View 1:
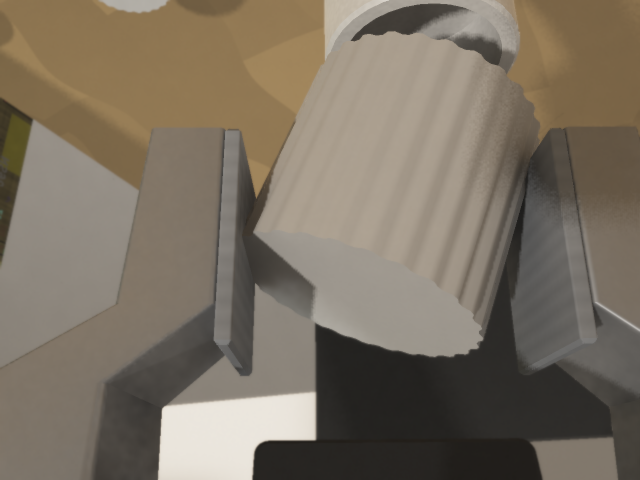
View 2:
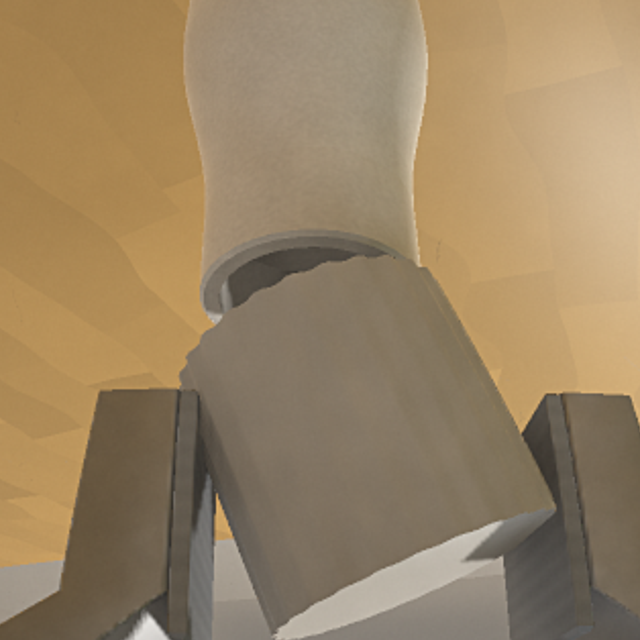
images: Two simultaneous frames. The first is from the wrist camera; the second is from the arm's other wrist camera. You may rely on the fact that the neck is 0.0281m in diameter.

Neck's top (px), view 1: (420, 62)
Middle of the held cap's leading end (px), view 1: (422, 118)
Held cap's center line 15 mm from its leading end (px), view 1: (389, 204)
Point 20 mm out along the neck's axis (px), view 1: (431, 181)
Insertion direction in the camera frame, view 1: [0.00, -0.91, 0.41]
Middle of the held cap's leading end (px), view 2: (312, 347)
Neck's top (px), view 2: (311, 302)
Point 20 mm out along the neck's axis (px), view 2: (314, 449)
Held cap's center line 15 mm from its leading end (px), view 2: (364, 458)
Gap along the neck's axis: 8.1 mm
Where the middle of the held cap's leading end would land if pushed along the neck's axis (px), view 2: (311, 291)
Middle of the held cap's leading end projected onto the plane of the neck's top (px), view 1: (418, 74)
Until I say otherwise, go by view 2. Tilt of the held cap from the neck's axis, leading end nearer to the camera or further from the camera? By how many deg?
Nearer, 1 degree
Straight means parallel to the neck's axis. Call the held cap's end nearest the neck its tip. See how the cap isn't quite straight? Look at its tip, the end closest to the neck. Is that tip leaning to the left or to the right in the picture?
Left
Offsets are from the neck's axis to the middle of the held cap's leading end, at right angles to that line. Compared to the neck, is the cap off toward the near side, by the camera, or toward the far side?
Toward the near side, 2.6 mm.
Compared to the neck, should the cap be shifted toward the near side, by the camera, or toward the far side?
Toward the far side, 2.6 mm.
